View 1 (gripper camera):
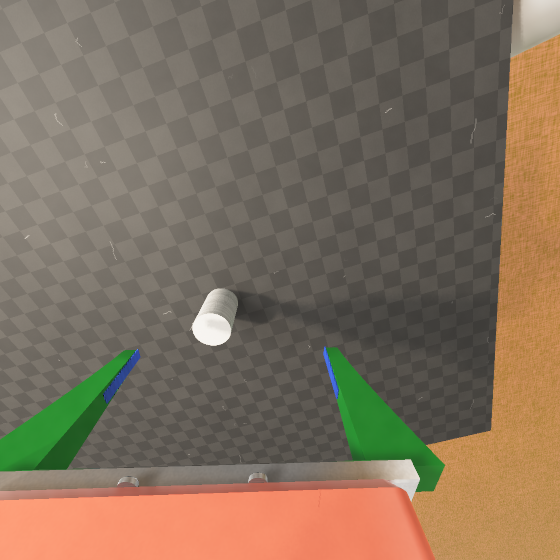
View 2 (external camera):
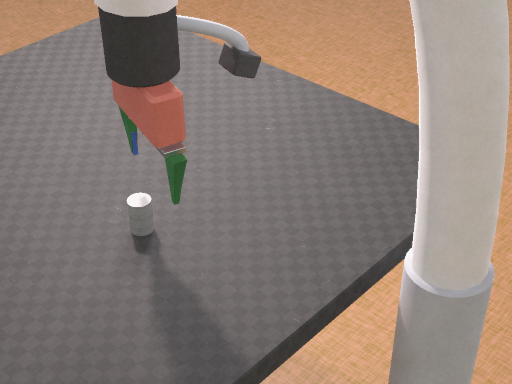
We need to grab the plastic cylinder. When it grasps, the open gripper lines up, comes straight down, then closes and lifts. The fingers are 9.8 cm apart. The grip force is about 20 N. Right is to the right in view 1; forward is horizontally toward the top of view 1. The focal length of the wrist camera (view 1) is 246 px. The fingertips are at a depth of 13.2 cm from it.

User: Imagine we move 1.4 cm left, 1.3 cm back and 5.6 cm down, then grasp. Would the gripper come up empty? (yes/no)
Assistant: no
